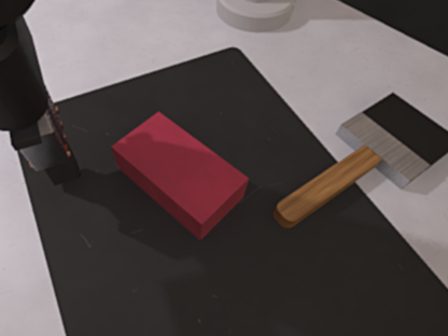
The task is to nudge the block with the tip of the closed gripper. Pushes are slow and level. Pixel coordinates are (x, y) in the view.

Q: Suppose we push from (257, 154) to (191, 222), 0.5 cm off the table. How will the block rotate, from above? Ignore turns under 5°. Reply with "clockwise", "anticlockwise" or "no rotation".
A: clockwise
